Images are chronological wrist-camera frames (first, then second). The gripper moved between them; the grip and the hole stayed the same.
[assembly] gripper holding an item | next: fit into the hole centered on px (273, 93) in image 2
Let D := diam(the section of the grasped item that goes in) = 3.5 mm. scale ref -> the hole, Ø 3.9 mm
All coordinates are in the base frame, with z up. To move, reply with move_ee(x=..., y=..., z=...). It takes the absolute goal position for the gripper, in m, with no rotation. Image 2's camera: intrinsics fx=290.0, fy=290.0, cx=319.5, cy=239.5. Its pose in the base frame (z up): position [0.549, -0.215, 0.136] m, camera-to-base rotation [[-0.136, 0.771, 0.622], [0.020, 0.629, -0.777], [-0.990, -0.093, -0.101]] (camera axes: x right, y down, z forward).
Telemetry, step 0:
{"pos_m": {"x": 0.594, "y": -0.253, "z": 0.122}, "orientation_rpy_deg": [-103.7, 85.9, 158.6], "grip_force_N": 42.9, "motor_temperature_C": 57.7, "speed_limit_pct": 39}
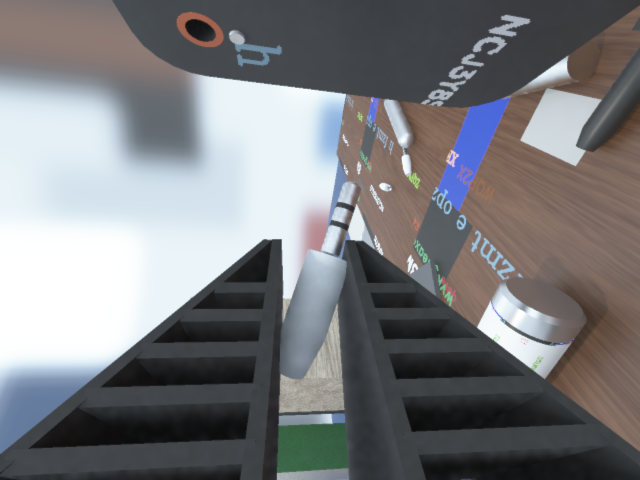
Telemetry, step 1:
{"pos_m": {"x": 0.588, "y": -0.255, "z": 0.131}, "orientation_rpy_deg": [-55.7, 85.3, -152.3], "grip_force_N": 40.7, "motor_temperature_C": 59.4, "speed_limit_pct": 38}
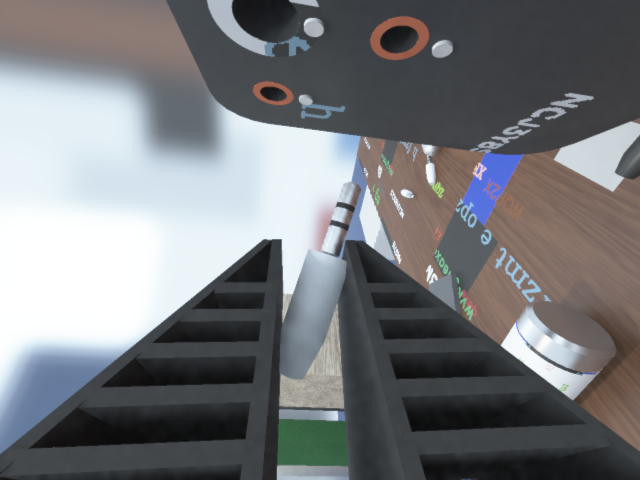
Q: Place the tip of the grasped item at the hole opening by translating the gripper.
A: move_ee(x=0.574, y=-0.253, z=0.146)

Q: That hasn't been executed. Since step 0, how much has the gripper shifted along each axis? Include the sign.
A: {"x": -0.006, "y": -0.002, "z": 0.009}
